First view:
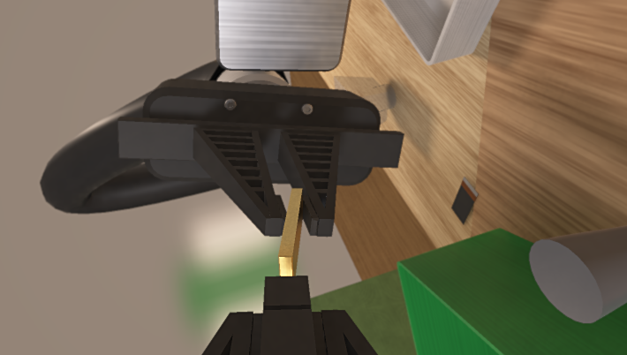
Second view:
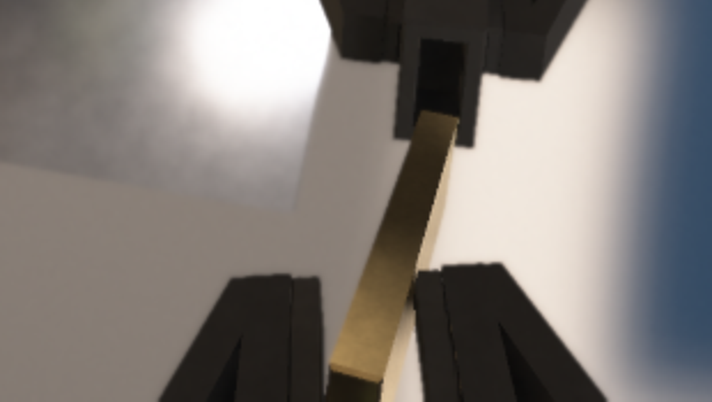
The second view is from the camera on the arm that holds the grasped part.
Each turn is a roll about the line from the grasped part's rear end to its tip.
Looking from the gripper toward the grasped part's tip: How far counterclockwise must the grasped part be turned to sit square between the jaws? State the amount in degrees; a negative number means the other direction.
9
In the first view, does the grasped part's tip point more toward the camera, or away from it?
toward
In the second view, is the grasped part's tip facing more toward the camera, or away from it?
away
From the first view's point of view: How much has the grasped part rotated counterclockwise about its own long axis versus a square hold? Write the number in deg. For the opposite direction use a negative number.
9
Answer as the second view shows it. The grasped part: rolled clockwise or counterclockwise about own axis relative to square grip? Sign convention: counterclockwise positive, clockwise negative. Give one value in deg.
-9
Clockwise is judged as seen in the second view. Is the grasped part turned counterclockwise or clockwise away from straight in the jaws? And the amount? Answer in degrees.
9° clockwise
